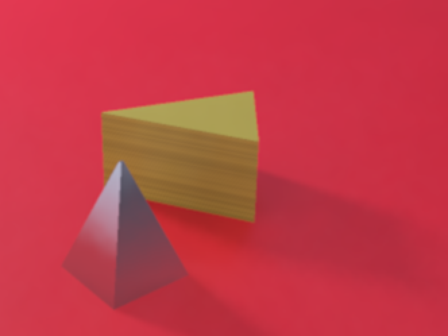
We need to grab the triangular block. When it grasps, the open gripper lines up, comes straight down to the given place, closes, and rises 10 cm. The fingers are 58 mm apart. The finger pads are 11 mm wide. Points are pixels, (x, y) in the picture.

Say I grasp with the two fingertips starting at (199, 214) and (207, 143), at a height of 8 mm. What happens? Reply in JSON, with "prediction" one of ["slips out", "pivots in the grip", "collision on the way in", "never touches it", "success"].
{"prediction": "success"}
